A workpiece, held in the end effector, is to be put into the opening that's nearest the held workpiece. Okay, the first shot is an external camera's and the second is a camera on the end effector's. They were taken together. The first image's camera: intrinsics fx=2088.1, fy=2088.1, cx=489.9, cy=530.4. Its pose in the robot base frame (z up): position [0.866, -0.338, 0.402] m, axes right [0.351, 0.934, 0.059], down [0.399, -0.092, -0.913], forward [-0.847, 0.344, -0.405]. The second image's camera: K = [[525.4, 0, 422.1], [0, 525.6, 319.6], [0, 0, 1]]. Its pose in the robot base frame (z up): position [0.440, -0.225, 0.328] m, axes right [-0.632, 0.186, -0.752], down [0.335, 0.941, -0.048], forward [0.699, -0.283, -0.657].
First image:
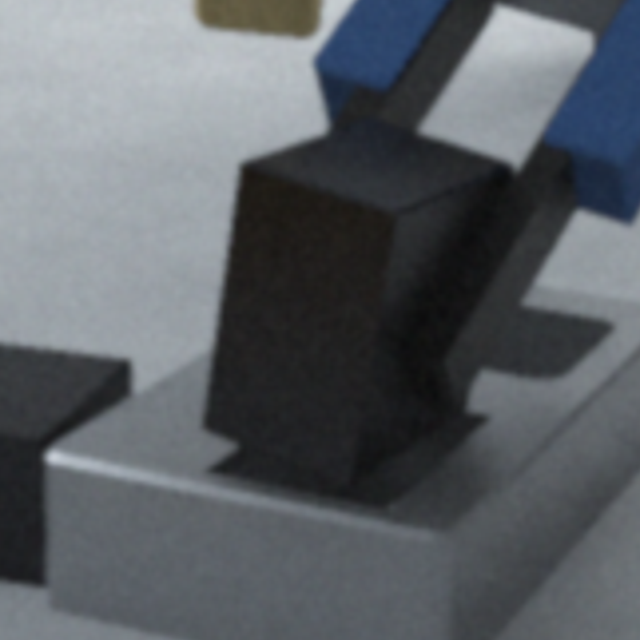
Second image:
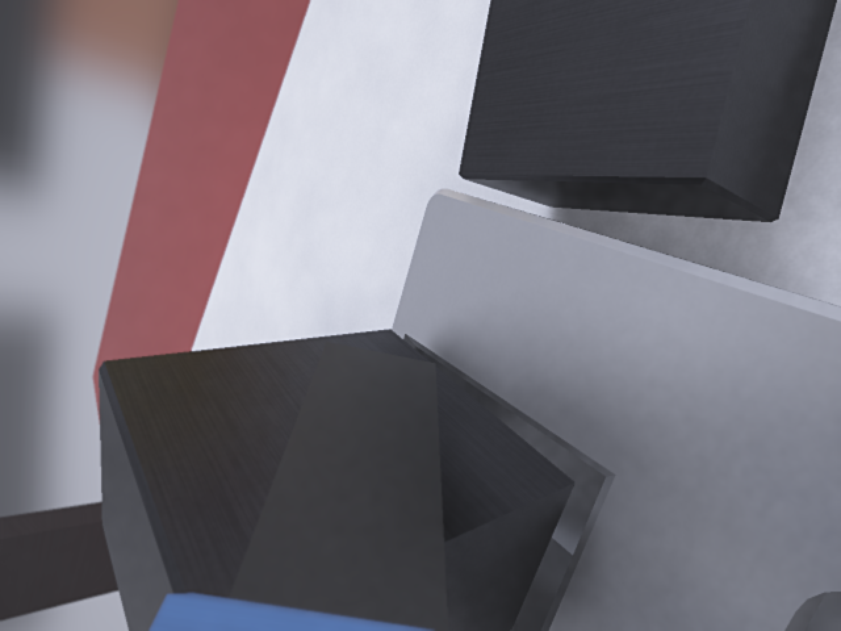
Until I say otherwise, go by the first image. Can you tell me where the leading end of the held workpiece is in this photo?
(338, 423)
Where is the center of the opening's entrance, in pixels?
(354, 442)
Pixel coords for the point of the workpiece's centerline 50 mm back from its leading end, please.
(382, 170)
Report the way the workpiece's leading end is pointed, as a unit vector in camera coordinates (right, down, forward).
[-0.19, 0.88, 0.44]
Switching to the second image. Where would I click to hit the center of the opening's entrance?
(459, 476)
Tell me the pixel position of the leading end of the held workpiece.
(448, 462)
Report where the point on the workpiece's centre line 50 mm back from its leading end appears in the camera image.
(148, 561)
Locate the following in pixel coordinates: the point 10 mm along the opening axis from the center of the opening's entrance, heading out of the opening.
(419, 484)
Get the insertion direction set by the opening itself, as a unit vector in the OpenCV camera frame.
[0.75, 0.05, 0.66]
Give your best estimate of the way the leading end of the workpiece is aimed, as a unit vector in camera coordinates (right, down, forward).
[0.78, -0.08, 0.62]
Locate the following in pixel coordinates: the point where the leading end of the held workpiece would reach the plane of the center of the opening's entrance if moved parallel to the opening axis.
(462, 459)
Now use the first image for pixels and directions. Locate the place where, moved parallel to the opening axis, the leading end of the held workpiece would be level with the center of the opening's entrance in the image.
(337, 441)
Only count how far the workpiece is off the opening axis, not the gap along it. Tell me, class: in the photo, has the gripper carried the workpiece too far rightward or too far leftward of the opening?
It has carried it too far leftward.
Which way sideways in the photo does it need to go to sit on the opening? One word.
right
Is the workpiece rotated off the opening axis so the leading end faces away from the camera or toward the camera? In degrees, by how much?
Away, 3°
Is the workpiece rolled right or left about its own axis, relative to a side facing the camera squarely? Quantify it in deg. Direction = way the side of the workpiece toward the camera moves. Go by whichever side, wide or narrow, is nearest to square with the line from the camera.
Left, 25°
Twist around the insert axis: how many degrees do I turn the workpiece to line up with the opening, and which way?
5°, counterclockwise
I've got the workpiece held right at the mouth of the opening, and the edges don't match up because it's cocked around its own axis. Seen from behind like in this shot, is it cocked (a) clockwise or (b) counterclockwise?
a
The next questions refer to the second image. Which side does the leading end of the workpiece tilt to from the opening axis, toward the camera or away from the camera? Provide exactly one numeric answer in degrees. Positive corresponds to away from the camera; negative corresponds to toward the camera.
-5
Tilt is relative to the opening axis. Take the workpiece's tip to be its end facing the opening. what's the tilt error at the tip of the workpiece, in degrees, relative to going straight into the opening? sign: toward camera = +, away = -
+5°
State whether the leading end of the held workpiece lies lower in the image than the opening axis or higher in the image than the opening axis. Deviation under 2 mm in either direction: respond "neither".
Higher
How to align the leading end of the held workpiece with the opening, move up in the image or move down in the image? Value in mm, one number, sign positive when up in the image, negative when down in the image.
-3
